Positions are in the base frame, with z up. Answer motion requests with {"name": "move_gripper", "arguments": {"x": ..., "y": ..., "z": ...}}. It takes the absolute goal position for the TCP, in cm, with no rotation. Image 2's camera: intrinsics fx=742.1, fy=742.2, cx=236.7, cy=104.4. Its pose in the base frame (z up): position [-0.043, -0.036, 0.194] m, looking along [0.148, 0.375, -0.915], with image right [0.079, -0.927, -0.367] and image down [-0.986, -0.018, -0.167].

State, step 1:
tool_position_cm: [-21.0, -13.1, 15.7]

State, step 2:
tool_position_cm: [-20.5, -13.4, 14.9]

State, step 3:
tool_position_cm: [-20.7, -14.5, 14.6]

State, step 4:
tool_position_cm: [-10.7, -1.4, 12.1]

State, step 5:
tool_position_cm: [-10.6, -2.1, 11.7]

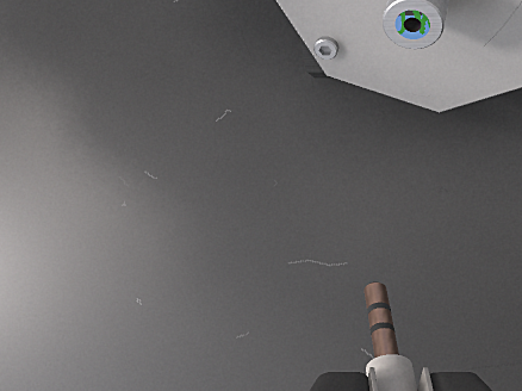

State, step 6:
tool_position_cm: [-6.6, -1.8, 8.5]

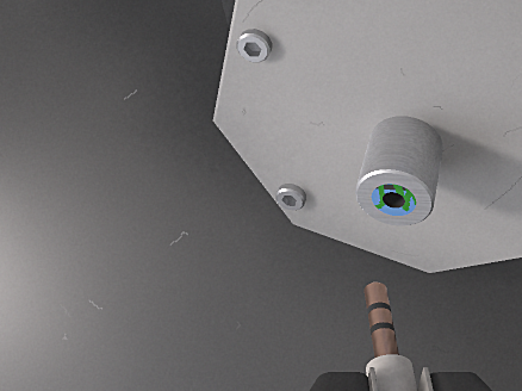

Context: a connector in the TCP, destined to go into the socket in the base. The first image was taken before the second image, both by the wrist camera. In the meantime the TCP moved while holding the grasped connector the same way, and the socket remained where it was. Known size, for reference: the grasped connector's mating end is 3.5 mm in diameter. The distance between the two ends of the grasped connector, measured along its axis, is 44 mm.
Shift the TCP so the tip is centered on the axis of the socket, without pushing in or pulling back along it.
{"name": "move_gripper", "arguments": {"x": -6.6, "y": -1.8, "z": 8.5}}
